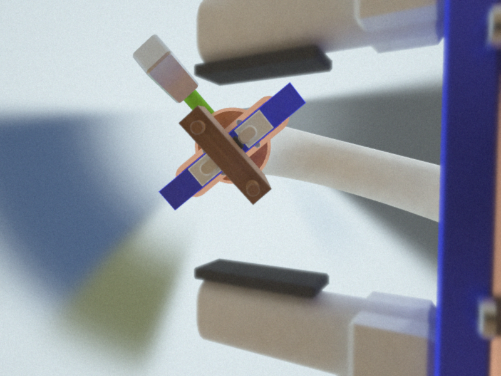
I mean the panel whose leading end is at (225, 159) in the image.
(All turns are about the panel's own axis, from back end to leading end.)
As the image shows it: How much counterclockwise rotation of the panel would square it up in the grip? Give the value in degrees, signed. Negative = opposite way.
-2

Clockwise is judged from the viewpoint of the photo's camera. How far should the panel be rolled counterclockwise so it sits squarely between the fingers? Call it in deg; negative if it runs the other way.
-2

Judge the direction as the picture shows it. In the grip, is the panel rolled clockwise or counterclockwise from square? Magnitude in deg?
Counterclockwise, 2°

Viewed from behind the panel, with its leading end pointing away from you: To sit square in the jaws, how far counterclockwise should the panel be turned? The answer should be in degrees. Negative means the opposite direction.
2
